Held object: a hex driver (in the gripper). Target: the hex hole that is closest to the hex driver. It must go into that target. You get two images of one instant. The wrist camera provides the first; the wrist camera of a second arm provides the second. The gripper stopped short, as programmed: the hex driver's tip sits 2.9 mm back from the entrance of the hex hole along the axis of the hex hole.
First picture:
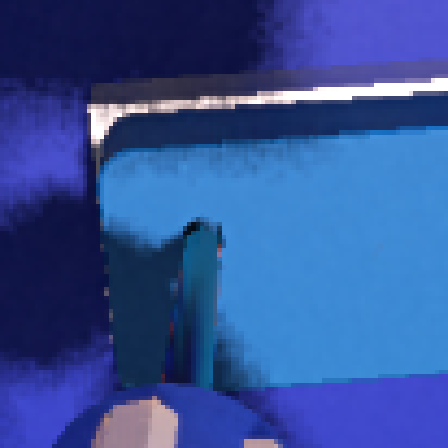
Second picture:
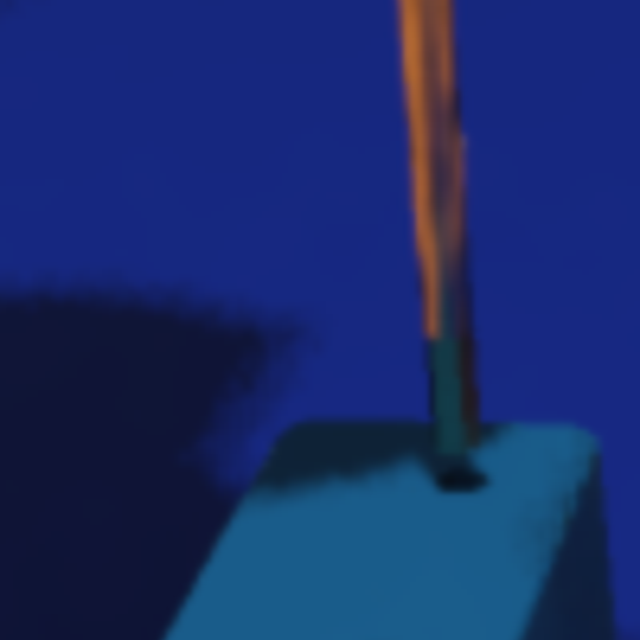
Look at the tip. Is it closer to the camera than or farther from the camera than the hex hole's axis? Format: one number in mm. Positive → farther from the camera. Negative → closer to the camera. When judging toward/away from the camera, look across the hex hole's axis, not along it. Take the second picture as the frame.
0.1
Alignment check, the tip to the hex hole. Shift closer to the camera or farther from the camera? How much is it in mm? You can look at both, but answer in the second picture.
0.1 mm closer
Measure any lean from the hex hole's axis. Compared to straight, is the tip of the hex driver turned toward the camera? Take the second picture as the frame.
Yes
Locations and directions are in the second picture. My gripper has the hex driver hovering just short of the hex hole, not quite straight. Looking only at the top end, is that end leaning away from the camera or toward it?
Away from the camera.
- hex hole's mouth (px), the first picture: (203, 238)
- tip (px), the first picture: (203, 245)
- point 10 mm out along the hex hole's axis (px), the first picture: (205, 260)
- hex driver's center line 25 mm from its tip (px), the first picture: (196, 298)
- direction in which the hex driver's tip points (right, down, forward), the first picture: [0.01, -0.40, 0.92]
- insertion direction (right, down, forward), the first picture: [-0.04, -0.42, 0.91]
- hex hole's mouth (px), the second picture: (461, 481)
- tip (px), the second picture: (457, 447)
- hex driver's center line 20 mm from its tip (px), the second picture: (440, 205)
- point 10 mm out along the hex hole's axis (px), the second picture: (448, 366)
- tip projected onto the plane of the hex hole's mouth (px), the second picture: (461, 480)
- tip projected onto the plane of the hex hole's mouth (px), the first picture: (202, 238)
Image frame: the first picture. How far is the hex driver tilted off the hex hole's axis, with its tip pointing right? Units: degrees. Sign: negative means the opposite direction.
3
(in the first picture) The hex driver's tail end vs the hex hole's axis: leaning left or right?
left
